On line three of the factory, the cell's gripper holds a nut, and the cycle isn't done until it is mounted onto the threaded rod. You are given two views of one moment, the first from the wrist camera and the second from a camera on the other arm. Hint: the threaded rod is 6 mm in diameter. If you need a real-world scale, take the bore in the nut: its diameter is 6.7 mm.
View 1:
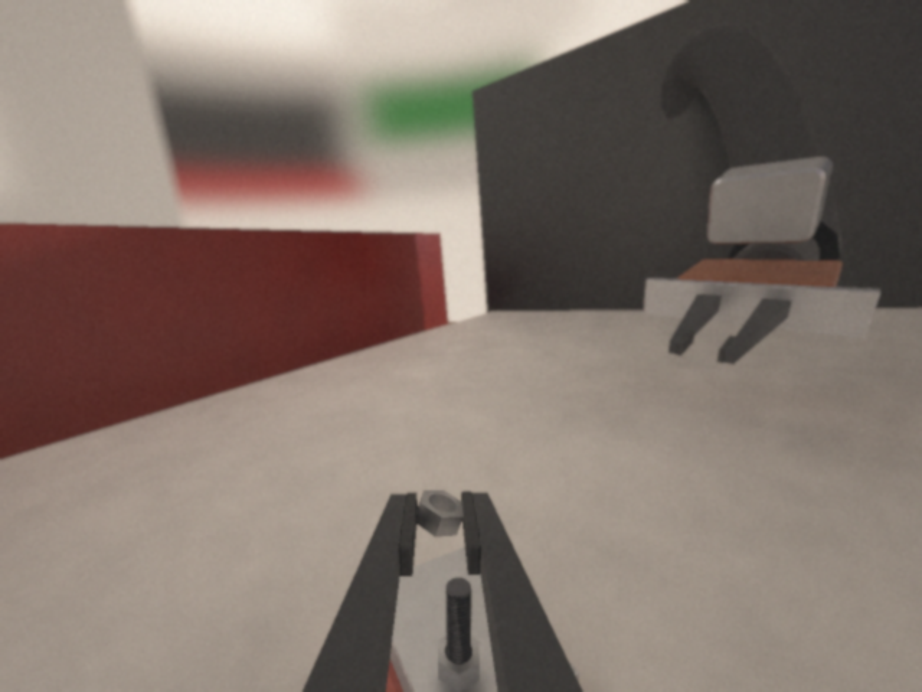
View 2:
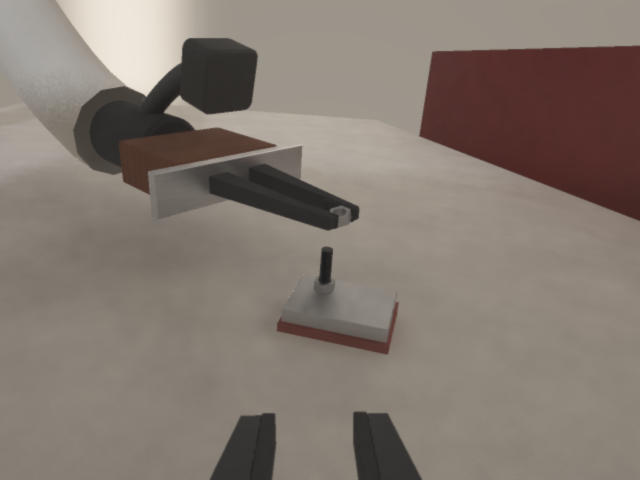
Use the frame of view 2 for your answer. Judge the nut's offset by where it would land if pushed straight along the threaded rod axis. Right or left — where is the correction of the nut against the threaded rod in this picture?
Left
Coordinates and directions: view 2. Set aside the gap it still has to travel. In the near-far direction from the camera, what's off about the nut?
It's too far from the camera.
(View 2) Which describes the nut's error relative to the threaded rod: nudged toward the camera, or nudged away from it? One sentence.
It's nudged away from the camera.
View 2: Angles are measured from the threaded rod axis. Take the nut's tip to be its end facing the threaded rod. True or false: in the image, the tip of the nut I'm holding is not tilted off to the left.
True
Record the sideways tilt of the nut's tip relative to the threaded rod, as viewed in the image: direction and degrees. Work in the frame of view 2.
Right, 11.0°
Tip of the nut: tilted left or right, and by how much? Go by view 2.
Right by 11.0°
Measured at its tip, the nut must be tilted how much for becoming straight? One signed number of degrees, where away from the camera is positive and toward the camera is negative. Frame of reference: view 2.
-14.6°
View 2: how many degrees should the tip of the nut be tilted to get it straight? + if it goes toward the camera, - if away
+14.6°
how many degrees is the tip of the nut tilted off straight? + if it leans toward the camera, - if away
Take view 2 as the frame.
-14.6°
